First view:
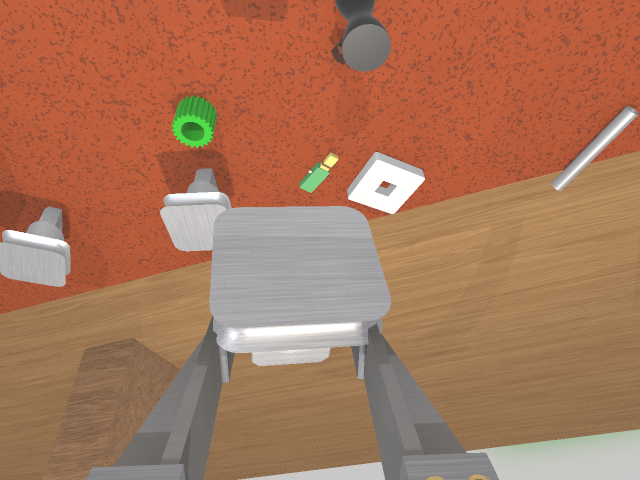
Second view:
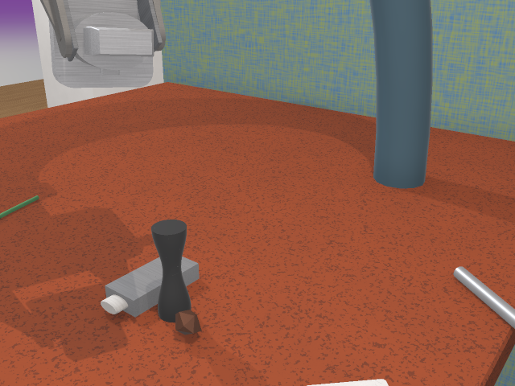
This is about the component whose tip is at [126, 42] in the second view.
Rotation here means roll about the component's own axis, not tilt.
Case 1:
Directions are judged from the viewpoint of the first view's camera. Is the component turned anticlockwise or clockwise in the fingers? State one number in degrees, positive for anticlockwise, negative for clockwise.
5

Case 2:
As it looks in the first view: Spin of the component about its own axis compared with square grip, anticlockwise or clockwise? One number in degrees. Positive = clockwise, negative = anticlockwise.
-5

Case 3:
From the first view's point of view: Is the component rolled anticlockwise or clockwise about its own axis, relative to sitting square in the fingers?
anticlockwise

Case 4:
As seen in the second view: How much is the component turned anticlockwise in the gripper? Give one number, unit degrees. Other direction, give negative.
-5
